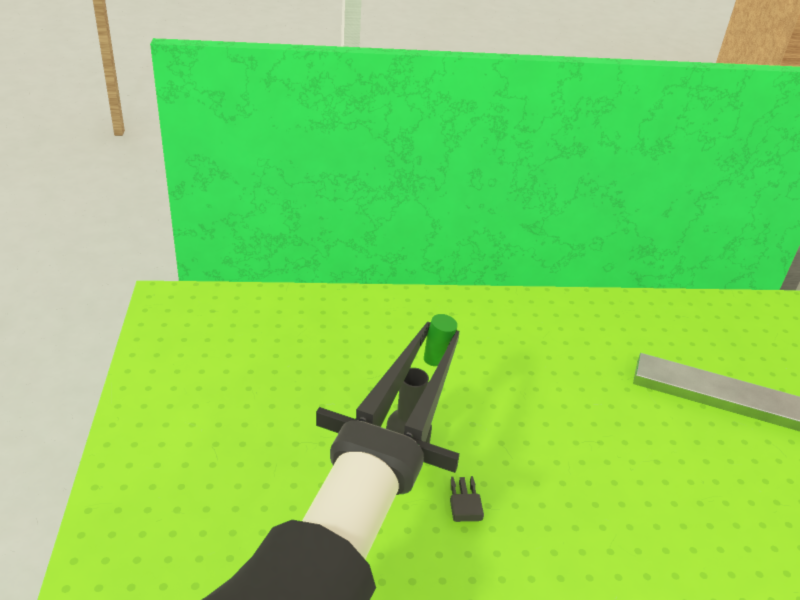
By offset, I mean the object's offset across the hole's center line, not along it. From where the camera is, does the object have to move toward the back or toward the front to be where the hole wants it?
front
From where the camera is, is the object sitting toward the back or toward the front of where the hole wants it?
back
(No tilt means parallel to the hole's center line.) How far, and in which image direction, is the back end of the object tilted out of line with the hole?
8° to the right
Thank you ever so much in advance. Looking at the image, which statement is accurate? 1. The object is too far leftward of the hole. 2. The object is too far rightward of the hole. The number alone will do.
2
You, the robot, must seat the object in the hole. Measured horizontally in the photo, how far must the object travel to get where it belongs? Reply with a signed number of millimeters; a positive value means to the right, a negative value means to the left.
-12.8 mm
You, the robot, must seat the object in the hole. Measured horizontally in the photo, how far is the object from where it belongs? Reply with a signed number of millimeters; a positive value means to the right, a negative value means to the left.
+12.8 mm
